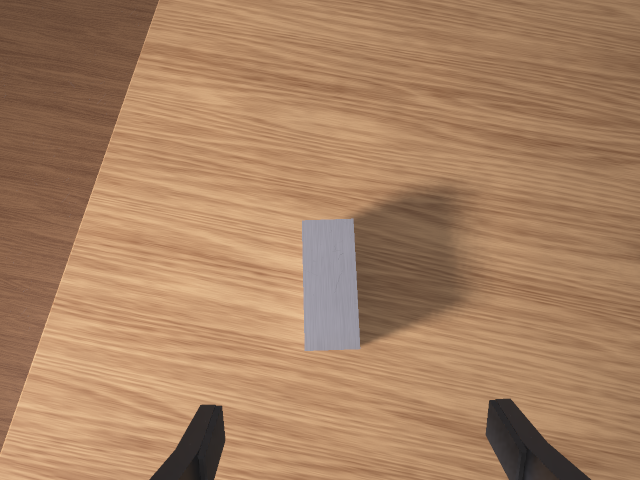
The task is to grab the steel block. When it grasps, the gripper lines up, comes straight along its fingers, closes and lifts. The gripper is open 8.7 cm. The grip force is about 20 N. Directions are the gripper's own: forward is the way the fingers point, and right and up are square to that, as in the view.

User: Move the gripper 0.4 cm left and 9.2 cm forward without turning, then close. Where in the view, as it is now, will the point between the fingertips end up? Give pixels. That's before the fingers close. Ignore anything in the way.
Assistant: (333, 303)

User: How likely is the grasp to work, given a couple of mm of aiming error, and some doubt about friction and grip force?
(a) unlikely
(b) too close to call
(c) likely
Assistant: b

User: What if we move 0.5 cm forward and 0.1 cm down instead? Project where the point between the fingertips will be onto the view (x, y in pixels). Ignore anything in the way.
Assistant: (354, 413)
